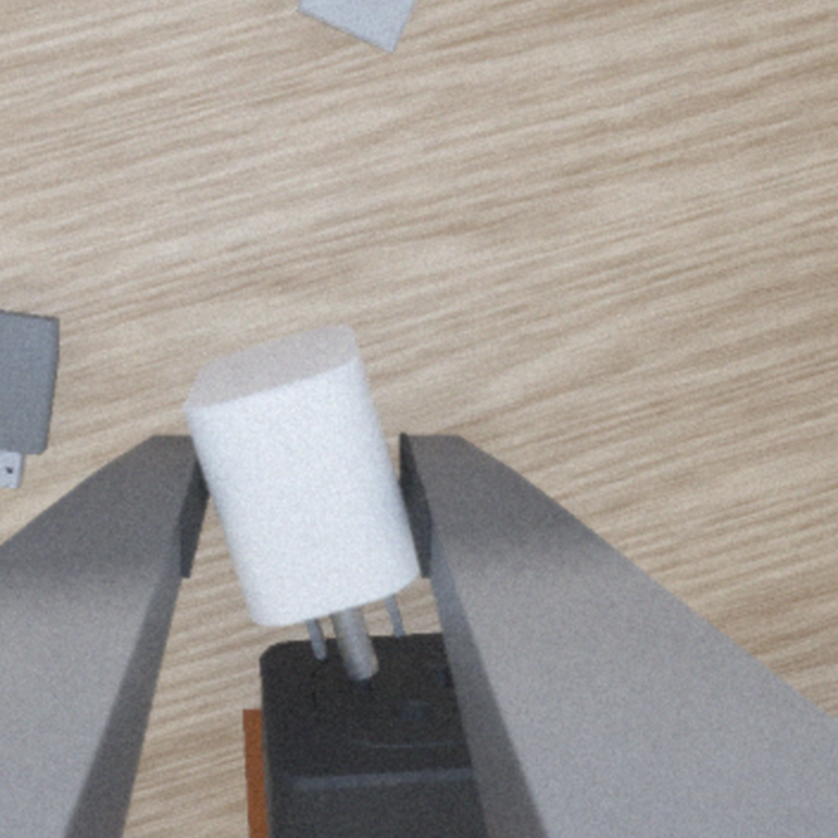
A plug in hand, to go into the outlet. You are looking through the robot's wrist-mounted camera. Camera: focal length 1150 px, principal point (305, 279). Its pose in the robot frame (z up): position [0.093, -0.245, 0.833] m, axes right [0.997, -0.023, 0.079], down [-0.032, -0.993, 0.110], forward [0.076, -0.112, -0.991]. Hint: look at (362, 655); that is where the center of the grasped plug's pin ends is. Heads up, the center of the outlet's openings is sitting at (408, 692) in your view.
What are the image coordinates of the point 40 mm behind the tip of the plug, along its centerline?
(287, 411)
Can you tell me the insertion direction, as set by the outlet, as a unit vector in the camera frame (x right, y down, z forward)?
[0.02, 0.99, 0.11]
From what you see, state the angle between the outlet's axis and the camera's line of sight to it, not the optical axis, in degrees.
64°
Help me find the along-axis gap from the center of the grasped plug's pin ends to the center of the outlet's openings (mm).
7 mm
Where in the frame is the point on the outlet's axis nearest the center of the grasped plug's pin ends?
(408, 652)
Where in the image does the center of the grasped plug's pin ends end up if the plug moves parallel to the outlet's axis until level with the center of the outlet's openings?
(362, 696)
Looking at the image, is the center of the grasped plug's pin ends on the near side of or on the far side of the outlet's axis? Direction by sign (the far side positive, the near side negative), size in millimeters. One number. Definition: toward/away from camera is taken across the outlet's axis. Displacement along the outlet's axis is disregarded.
-1
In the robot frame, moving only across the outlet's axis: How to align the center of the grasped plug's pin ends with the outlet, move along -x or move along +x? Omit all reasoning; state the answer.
+x
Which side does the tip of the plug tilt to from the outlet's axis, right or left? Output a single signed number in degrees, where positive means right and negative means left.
15
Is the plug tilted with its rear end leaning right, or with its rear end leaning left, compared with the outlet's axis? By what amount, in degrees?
Left, 15°
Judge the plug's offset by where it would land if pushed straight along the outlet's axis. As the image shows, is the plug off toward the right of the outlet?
No
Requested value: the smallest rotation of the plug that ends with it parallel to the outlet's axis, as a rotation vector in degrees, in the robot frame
[0, 0, -15]
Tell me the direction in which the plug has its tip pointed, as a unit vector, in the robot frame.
[0.26, -0.96, -0.01]
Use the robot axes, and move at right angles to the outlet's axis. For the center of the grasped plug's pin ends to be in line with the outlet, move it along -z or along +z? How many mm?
0 mm
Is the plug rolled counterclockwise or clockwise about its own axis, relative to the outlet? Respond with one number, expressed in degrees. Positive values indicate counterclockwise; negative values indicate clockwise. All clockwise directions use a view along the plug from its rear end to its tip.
-5
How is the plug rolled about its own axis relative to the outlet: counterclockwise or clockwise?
Clockwise
